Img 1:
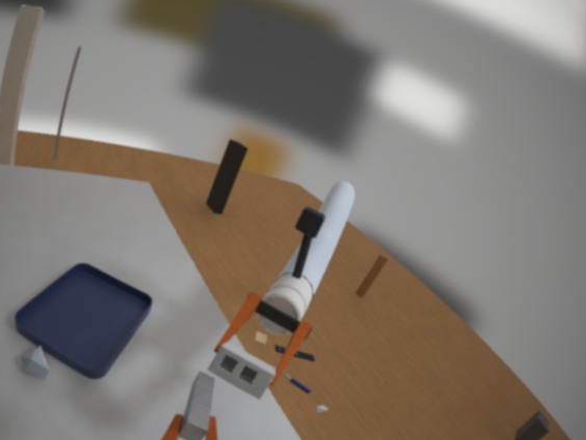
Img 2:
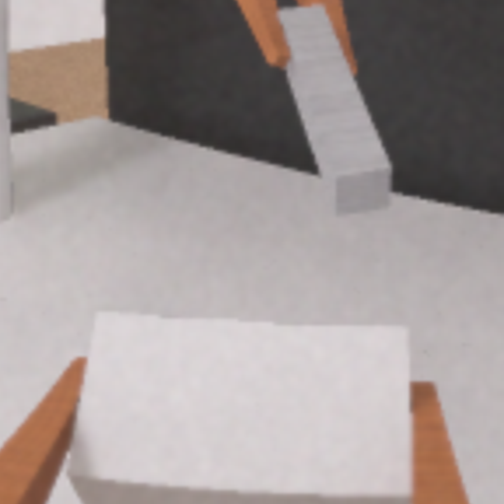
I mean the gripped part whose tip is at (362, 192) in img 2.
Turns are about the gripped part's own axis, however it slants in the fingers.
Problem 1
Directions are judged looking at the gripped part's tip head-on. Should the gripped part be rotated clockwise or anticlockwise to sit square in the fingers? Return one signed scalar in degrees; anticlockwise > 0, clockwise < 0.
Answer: -26.9
